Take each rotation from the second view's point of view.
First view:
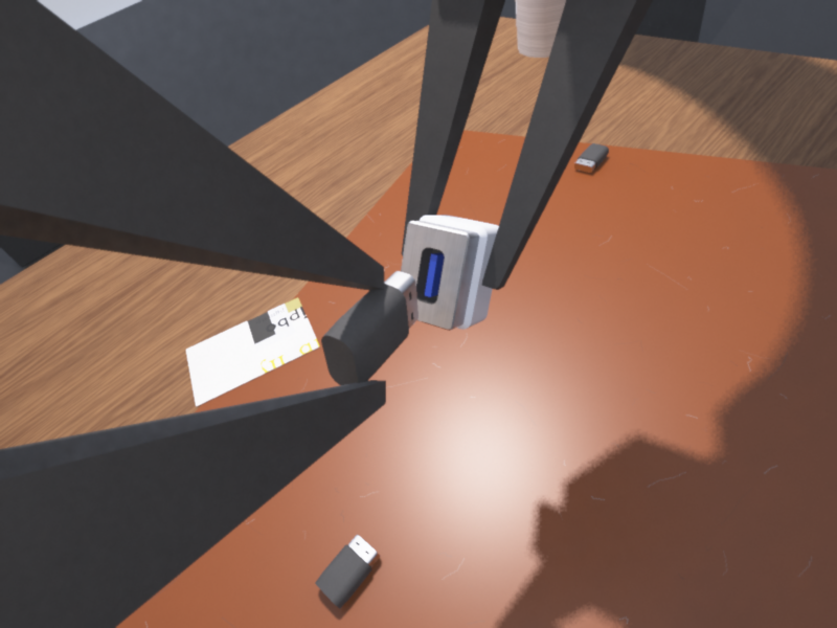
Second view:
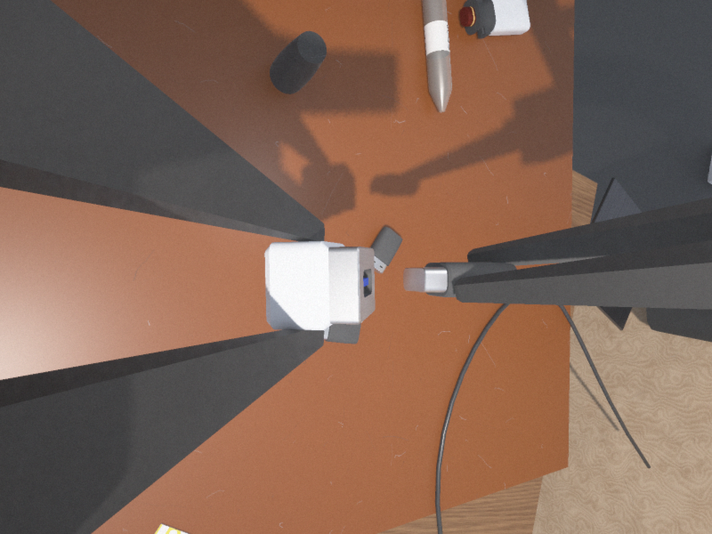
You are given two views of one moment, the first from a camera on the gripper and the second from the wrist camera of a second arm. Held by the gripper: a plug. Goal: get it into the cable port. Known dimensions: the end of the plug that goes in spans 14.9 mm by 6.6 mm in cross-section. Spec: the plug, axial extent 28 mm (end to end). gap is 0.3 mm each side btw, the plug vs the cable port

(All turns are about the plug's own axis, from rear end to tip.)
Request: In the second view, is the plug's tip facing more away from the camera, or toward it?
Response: Toward

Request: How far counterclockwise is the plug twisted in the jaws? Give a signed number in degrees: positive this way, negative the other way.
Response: 24
